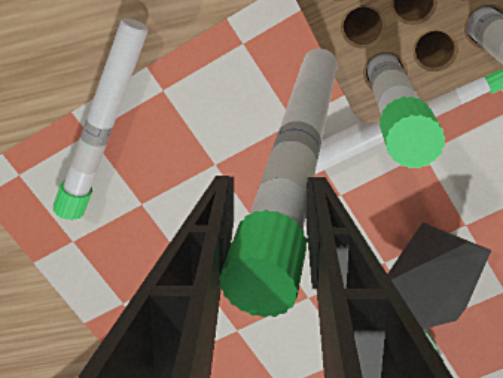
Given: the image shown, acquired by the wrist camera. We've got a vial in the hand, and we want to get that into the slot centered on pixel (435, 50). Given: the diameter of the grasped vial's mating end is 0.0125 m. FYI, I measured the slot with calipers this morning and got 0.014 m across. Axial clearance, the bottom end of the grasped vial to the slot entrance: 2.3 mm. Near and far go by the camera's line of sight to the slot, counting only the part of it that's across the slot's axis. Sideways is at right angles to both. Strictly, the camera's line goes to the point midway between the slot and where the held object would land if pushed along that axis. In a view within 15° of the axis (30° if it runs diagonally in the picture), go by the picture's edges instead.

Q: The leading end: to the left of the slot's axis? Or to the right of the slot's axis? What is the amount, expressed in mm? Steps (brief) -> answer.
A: Leading end at (320, 63), slot at (435, 50)
Gap along the axis ≈ 2.3 mm
Pushed straight in, it lands at (320, 61)
Its miss has a component of 110.4 px left
Scale that way ≈ 2.8 px/mm
Offset = 110.4 / 2.8 = 39.4 mm
=> Left, 39.4 mm
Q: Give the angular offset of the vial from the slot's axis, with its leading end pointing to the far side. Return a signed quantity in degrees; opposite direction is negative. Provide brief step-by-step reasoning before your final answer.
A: Leading end at (320, 63)
50 mm back along its center line: (299, 137)
If it were straight, that would be at (324, 117)
The difference has a component of 10.5 px to the far side
At about 3.36 px/mm, that's 10.5 / 3.36 = 3.1 mm
Its back end leans asin(3.1 / 50) = 4° that way, so its leading end points to the near side
=> -4
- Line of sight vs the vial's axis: 26 degrees
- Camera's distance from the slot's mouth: 20.5 cm
